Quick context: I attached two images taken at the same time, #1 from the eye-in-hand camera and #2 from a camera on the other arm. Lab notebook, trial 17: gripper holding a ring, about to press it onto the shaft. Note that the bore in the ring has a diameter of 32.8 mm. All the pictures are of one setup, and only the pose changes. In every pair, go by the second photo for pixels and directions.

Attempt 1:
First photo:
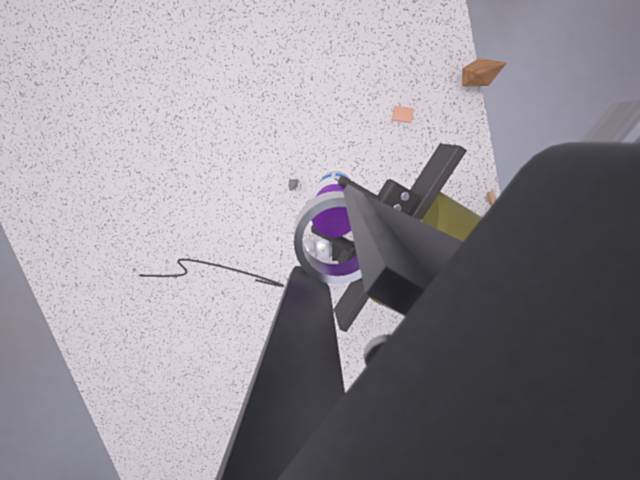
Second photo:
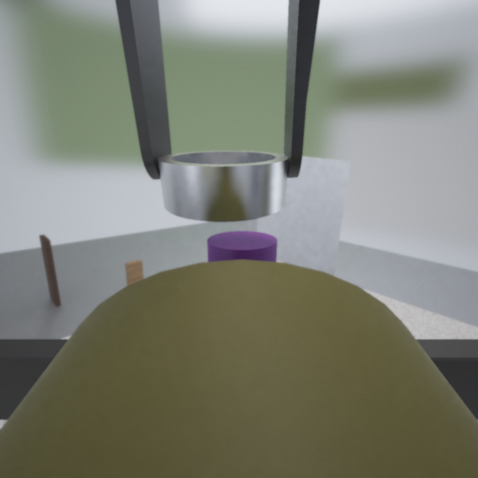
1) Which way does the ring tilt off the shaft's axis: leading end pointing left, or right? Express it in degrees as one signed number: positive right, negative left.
0
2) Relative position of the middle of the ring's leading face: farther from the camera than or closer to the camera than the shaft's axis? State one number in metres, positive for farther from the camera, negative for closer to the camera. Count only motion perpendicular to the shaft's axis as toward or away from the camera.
-0.0038
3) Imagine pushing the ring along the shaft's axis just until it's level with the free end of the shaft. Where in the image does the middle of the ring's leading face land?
[226, 242]
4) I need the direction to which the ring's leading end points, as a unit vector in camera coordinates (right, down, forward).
[0.00, 0.91, 0.41]

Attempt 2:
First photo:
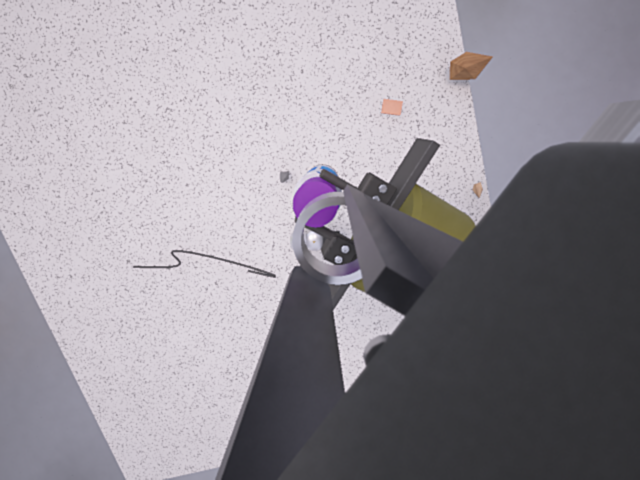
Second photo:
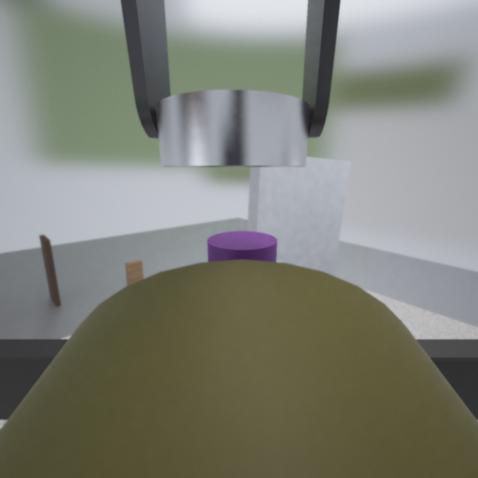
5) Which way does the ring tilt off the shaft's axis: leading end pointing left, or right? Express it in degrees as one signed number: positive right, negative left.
0
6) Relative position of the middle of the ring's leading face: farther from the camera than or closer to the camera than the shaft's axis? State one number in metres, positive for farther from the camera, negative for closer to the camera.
-0.0151
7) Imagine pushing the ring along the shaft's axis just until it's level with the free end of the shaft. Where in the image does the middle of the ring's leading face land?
[234, 252]
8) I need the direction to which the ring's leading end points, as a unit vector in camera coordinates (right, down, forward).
[0.00, 0.96, 0.27]
